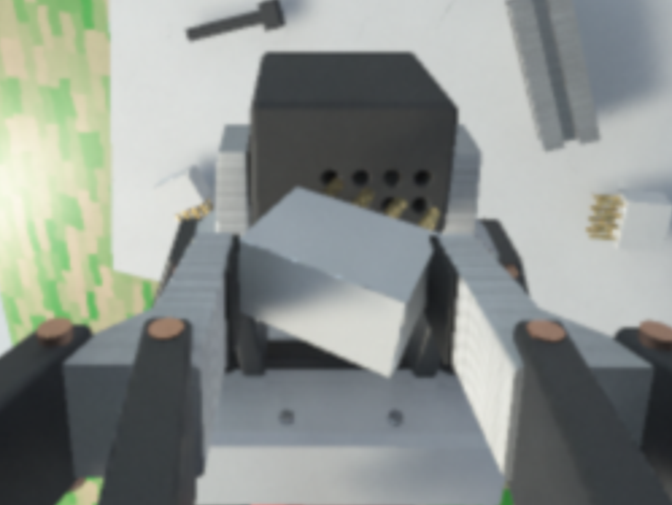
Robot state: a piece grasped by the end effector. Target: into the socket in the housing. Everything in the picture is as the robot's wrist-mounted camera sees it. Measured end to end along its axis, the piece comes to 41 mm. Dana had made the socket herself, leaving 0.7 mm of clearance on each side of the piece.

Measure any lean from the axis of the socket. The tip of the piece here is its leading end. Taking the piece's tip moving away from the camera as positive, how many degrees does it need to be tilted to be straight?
-10°
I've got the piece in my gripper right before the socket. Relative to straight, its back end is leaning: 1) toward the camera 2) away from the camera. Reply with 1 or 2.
1
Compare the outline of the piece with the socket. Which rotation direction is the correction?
Counterclockwise
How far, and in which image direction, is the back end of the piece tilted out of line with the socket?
25° to the left
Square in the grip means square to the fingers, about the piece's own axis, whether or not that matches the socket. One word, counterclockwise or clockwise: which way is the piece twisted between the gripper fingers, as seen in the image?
clockwise
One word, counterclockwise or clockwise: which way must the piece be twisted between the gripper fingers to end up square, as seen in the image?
counterclockwise
